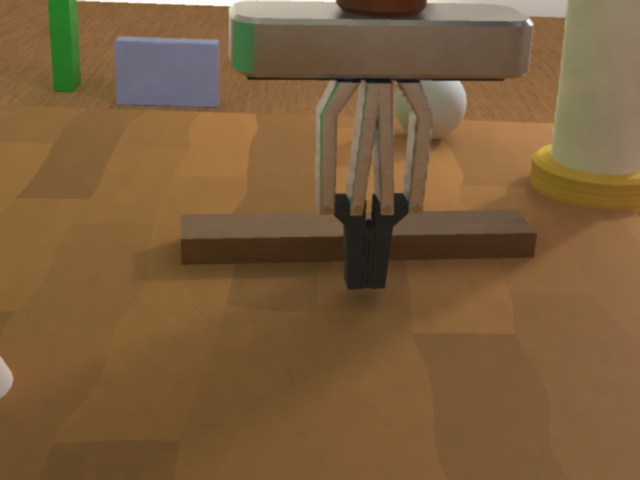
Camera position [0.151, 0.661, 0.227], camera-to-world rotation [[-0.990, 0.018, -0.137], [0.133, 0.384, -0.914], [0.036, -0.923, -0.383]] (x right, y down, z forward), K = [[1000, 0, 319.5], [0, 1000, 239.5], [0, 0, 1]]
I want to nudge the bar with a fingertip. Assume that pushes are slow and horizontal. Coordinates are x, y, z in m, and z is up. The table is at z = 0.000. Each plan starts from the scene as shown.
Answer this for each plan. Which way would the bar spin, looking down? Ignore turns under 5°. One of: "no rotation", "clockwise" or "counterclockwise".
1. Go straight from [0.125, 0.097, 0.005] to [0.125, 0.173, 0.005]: counterclockwise
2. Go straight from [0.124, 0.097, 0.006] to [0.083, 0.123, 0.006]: counterclockwise
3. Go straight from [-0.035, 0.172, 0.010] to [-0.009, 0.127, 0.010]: counterclockwise
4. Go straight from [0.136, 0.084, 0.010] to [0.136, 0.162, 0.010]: counterclockwise
